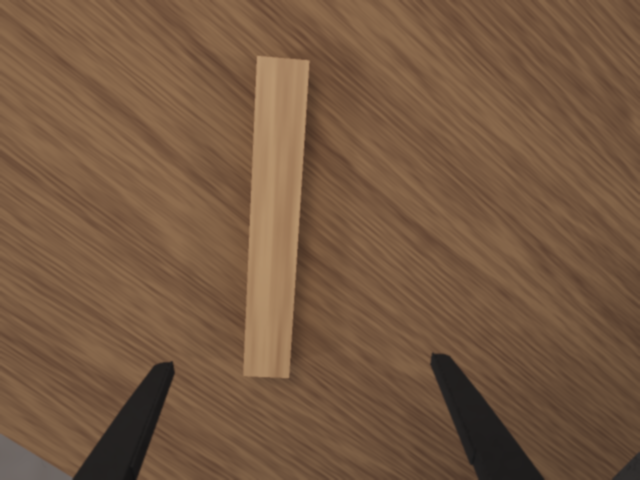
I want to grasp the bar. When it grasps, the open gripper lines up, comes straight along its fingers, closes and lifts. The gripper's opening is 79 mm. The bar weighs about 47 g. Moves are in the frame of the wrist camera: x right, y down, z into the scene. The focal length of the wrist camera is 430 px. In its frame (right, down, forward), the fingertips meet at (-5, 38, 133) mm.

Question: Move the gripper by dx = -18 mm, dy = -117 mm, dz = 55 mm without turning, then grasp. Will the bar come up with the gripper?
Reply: No.

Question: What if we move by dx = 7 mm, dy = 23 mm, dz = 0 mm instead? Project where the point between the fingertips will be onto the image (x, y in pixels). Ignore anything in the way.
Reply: (326, 438)

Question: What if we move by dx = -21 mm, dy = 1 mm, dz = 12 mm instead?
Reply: (242, 353)

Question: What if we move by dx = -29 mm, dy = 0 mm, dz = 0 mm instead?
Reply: (208, 361)

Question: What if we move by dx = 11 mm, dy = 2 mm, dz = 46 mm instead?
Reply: (334, 336)
